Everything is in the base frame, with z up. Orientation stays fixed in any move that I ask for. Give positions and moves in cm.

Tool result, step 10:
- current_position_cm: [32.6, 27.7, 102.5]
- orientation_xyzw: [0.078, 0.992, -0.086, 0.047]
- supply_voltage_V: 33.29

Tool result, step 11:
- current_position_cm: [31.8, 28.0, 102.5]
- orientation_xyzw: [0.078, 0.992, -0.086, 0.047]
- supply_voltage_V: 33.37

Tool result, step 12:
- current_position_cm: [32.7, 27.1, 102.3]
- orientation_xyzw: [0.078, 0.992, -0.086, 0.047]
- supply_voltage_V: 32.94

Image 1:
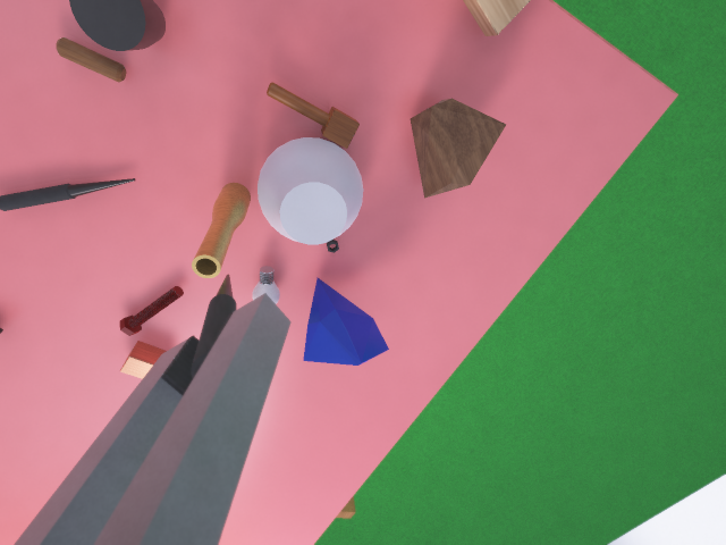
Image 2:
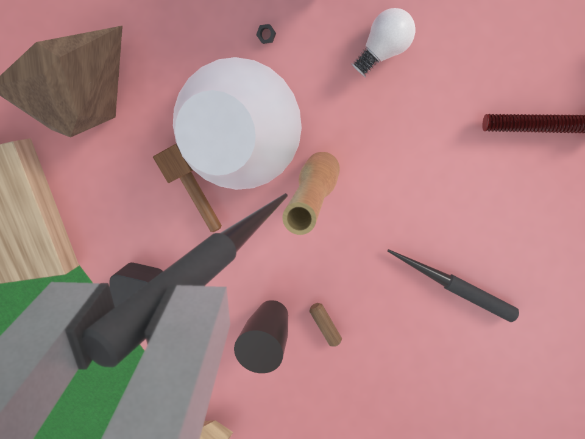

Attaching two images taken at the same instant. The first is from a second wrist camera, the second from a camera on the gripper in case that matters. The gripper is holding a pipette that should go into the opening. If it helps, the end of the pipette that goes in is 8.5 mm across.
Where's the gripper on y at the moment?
27.1
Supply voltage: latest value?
32.94 V
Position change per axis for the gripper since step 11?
[0.9, -0.9, -0.2]
